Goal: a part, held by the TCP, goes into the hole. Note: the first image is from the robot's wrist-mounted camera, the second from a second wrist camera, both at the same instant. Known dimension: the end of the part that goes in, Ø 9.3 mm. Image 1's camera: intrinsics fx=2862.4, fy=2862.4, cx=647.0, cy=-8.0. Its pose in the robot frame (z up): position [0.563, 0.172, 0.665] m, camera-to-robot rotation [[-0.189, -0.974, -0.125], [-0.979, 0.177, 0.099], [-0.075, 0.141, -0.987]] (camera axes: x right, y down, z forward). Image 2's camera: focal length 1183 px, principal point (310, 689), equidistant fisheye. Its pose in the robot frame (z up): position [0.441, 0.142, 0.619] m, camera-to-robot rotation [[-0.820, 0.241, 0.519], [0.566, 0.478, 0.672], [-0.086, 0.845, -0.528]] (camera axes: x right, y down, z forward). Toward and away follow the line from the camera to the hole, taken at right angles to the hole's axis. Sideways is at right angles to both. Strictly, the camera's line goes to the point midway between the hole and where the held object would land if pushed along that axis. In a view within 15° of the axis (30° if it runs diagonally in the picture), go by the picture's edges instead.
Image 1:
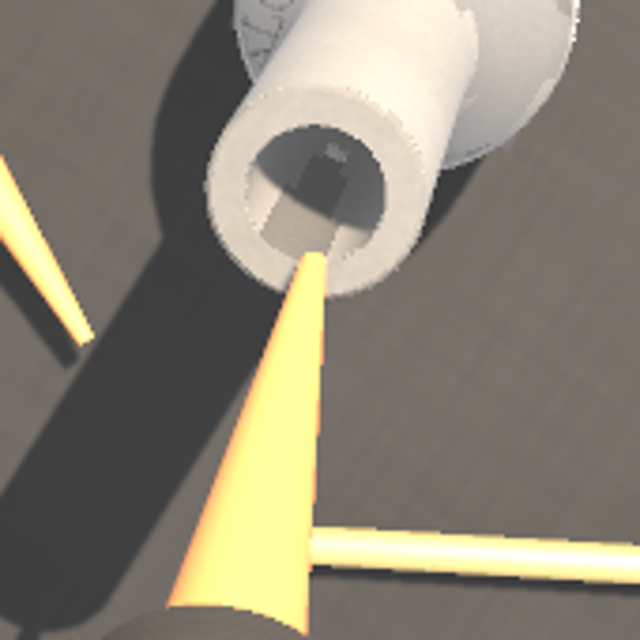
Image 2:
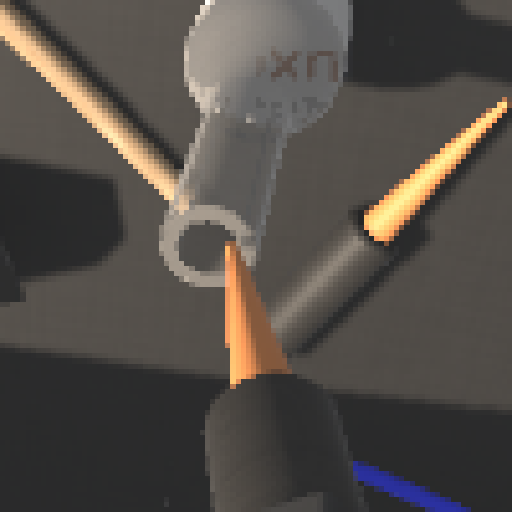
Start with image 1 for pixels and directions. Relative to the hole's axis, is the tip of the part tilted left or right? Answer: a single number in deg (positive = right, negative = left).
-6
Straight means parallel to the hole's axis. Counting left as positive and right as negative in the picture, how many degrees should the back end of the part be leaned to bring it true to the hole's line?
6°
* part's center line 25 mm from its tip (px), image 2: (249, 326)
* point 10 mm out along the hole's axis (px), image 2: (198, 283)
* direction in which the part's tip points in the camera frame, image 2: [-0.15, -0.73, 0.67]
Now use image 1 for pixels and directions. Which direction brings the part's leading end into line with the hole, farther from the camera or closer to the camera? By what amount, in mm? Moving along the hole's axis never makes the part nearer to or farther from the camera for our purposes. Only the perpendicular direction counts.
4 mm closer
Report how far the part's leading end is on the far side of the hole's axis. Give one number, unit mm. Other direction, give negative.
4
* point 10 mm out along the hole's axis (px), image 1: (298, 230)
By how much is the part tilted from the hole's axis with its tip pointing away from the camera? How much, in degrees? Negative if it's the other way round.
-13
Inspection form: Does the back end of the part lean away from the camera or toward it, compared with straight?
The back end leans 13° away from the camera.
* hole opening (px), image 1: (315, 193)
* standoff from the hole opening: 2 mm
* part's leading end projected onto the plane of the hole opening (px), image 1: (316, 255)
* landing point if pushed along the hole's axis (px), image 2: (234, 239)
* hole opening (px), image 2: (208, 248)
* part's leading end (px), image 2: (232, 246)
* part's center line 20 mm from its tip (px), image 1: (279, 421)
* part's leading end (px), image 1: (313, 263)
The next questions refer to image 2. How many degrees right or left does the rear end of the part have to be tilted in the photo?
11° left.
